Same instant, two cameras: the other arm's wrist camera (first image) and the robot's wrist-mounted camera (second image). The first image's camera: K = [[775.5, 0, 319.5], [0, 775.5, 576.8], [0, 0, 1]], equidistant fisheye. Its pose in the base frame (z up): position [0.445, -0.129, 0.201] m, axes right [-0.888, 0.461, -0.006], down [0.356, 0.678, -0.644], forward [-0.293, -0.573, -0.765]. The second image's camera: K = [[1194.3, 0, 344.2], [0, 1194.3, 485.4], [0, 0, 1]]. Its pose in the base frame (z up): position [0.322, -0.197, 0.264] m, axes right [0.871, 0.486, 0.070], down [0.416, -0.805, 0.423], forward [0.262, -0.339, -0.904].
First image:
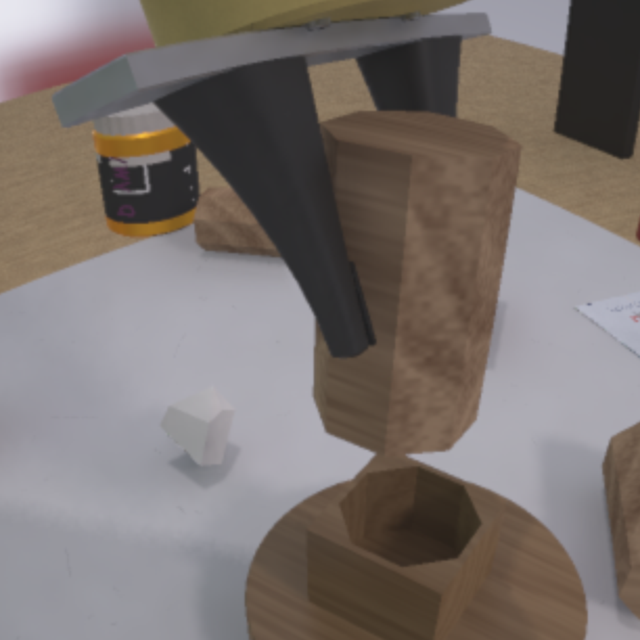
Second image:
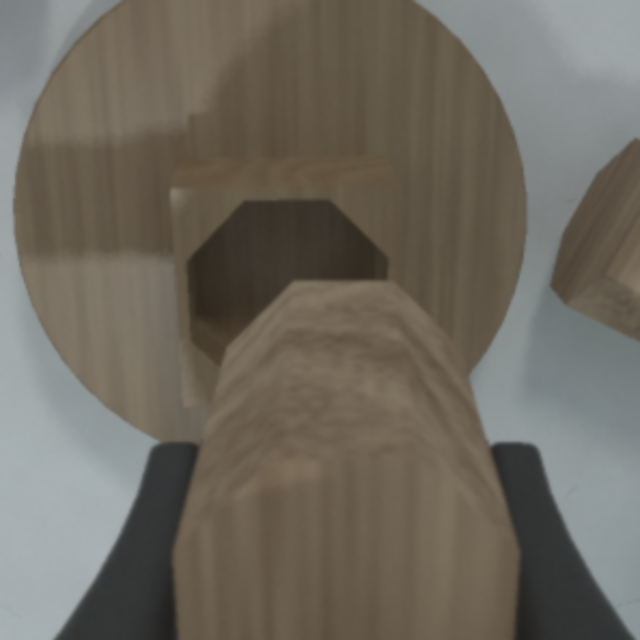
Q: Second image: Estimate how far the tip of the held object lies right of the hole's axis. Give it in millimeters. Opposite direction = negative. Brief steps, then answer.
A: Tip at (343, 393), hole at (288, 300)
Gap along the axis ≈ 39.1 mm
Pushed straight in, it lands at (328, 318)
Its miss has a component of 36.9 px right
Scale that way ≈ 5.45 px/mm
Offset = 36.9 / 5.45 = 6.8 mm
Answer: 6.8
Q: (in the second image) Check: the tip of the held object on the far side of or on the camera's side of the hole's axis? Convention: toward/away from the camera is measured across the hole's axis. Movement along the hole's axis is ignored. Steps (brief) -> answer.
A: The second image: tip at (343, 393), hole at (288, 300)
The first image: tip at (394, 407), hole at (410, 513)
Let g be the gap along the axis, d the offset away from the second image's camera, and s the offset to the right in the second image
s ≈ 6.8 mm
In the second image it looks 14.9 mm out along the axis: 0.28 g + 0.96 d - 0.05 s = 14.9
In the first image it looks 24.0 mm out along the axis: 0.71 g + 0.2 d - 0.68 s = 24.0
Solving: g = 39.1 mm, d = 4.5 mm
Answer: Far side
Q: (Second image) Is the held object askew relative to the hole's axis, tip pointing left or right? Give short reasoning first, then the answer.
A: Tip at (343, 393)
50 mm back along its center line: (345, 545)
If it were straight, that would be at (373, 543)
The difference has a component of 27.7 px left
At about 8.54 px/mm, that's 27.7 / 8.54 = 3.2 mm
Its tail end leans asin(3.2 / 50) = 4° that way, so its tip points right
Answer: Right
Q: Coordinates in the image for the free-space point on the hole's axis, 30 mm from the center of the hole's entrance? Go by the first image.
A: (419, 427)
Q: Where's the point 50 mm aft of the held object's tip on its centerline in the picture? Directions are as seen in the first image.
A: (414, 203)
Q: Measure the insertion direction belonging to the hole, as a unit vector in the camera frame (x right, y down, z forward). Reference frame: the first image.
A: [0.01, 0.64, 0.77]
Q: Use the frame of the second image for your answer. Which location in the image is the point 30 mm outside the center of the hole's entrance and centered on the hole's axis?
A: (294, 353)
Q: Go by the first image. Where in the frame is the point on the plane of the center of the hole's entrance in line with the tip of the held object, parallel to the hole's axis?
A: (385, 524)
